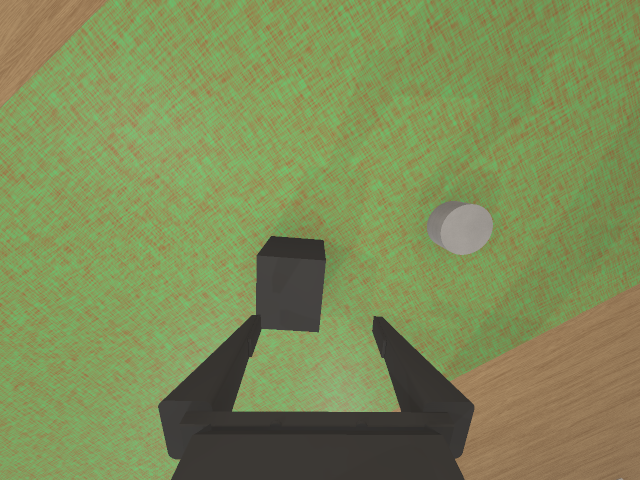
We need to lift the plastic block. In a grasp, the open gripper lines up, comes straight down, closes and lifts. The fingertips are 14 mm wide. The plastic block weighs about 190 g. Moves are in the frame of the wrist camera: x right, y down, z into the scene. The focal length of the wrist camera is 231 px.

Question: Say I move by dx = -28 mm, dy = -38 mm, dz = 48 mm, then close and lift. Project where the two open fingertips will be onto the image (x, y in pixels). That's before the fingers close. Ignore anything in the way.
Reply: (245, 264) and (332, 266)

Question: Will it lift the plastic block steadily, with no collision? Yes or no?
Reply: Yes
